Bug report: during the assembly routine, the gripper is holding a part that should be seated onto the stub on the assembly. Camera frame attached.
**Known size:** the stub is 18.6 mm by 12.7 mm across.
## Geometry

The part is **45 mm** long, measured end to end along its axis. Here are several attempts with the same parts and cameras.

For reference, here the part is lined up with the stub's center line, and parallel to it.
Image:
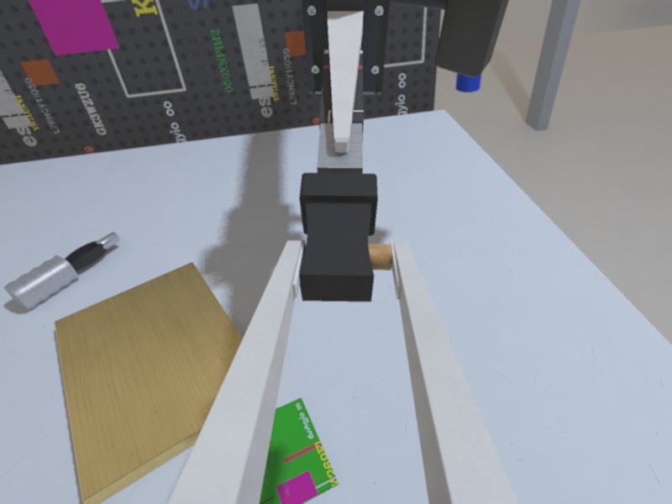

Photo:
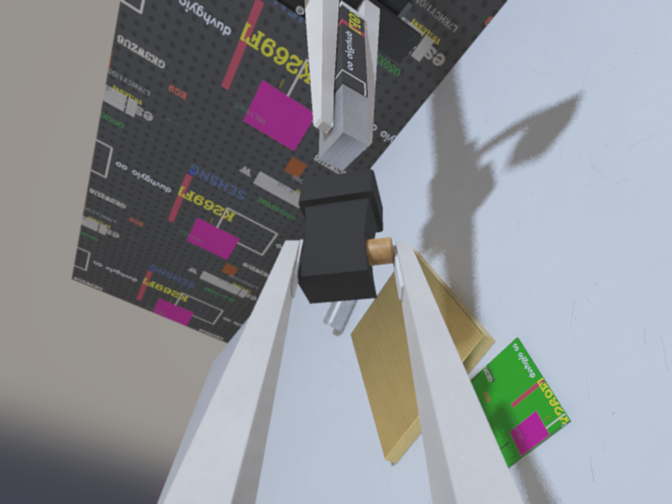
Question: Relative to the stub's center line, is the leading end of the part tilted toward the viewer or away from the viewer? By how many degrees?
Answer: away, 8°
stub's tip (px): [343, 152]

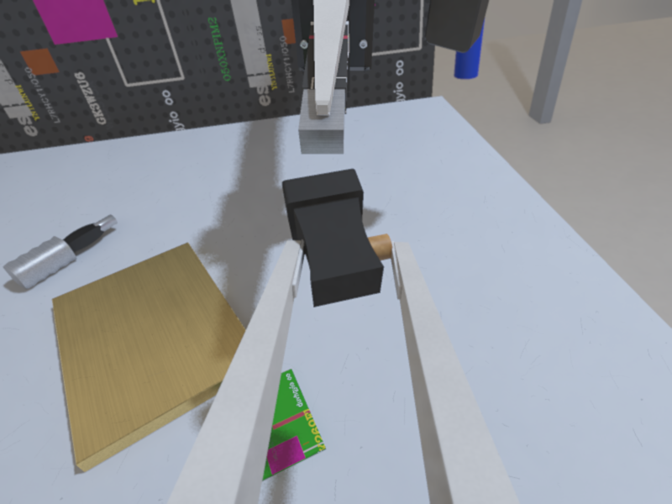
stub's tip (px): [321, 142]

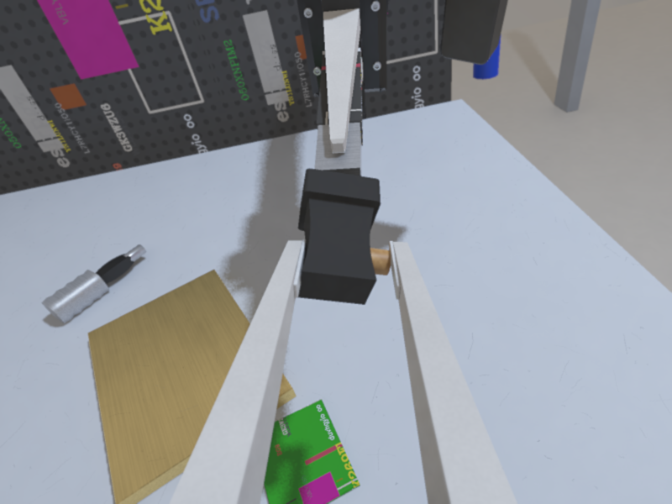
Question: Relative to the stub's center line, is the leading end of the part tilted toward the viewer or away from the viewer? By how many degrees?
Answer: 0°
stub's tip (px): [338, 180]

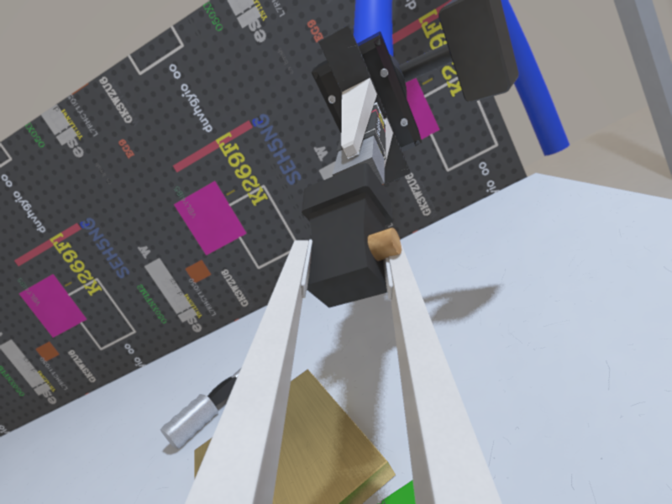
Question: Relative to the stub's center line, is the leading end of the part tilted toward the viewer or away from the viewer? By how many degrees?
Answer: toward, 20°
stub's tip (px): [358, 178]

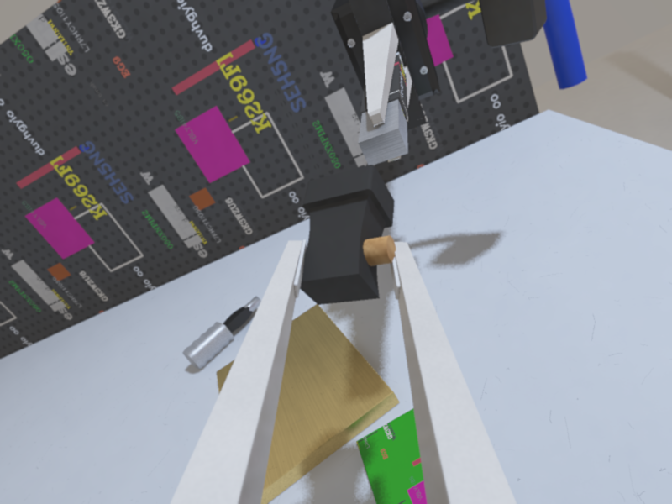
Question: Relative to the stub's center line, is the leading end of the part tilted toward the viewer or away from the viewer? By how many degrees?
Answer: toward, 13°
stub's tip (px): [383, 148]

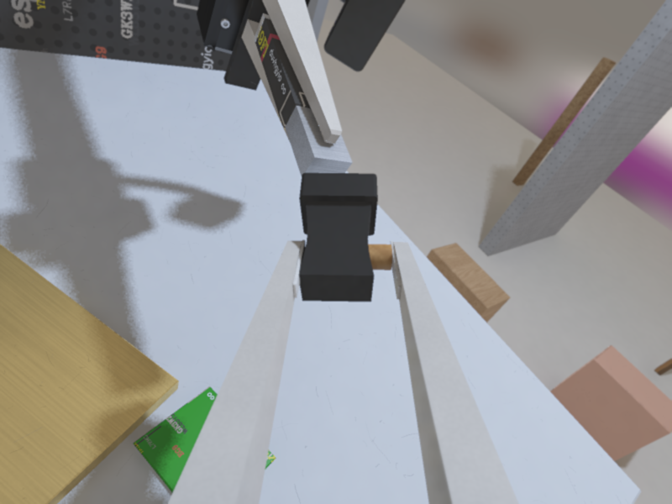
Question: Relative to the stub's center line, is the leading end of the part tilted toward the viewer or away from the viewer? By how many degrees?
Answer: away, 14°
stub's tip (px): [327, 170]
